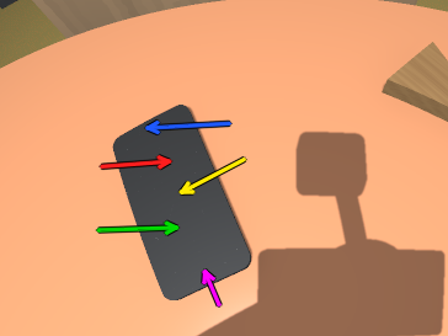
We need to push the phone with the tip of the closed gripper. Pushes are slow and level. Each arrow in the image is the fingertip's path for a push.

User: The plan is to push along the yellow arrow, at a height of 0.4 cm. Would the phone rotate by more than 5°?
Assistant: No

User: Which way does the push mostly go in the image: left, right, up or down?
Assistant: left
